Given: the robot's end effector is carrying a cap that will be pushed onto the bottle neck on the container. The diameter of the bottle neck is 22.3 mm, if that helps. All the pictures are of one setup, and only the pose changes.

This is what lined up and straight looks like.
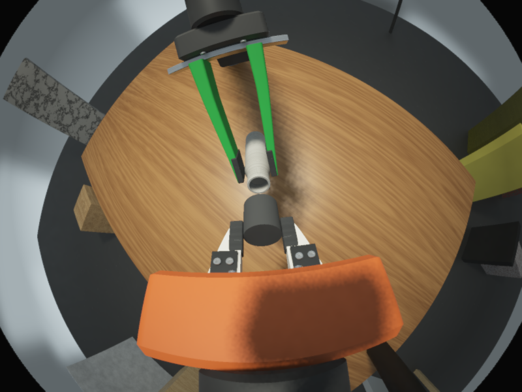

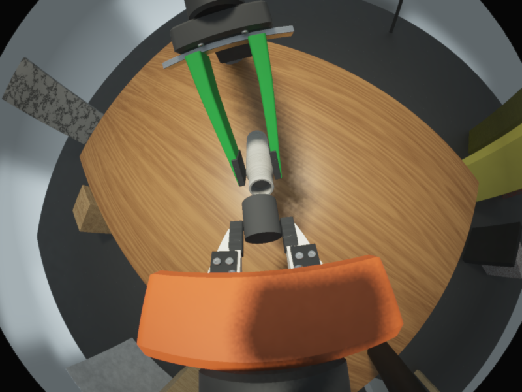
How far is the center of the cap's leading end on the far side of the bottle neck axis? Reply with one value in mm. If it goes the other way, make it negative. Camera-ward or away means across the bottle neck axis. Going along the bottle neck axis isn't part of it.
1.3
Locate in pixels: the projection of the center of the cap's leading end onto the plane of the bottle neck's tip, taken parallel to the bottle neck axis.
[258, 189]
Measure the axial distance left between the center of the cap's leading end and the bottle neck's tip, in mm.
15.8

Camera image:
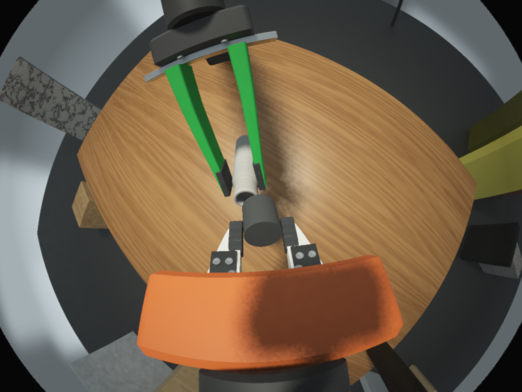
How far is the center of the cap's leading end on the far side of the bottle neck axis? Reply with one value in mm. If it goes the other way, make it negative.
-1.8
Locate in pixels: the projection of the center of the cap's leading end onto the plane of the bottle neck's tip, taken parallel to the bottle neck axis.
[258, 197]
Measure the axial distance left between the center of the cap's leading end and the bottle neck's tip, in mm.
11.7

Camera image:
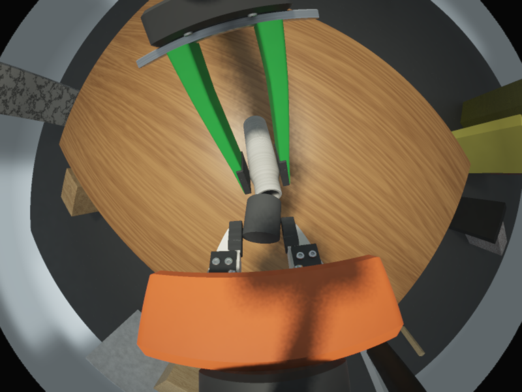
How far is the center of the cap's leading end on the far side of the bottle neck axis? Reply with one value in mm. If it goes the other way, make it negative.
-0.8
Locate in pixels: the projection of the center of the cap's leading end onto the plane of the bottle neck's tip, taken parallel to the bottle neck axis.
[263, 196]
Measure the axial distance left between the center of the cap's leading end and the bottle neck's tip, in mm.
5.4

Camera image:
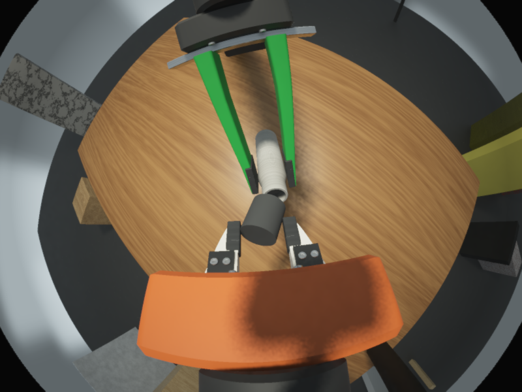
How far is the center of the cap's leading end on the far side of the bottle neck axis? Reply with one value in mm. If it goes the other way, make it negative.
-1.0
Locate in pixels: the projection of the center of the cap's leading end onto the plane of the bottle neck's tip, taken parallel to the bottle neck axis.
[268, 197]
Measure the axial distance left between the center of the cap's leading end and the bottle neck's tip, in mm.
9.3

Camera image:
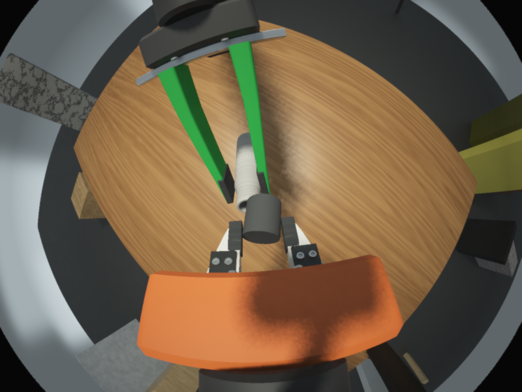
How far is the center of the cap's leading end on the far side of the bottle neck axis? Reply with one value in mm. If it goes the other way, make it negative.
-9.8
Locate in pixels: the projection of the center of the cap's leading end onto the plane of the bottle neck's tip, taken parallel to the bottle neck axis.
[263, 198]
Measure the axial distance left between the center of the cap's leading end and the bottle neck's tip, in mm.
4.2

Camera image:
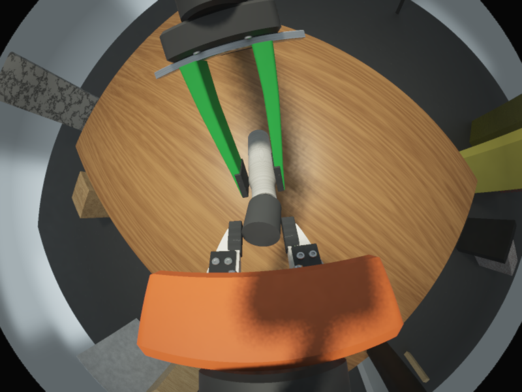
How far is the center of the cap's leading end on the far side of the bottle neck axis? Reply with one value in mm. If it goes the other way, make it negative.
-4.6
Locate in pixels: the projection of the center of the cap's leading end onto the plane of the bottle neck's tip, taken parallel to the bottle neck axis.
[263, 197]
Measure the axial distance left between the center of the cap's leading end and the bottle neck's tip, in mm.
10.5

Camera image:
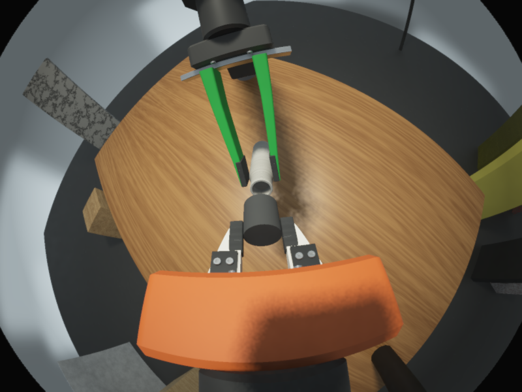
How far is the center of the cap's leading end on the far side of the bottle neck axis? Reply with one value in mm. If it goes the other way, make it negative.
-3.0
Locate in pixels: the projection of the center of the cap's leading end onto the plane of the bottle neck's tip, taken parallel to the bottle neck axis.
[261, 186]
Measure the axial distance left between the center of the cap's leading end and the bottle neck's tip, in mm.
28.9
